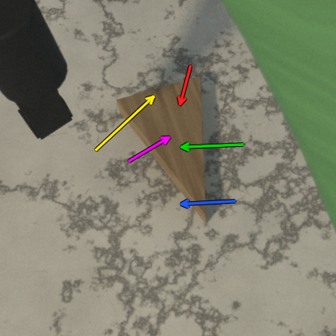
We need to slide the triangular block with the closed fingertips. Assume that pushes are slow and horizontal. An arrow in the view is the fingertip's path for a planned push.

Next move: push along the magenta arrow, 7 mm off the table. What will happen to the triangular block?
It slides along with almost no turn.
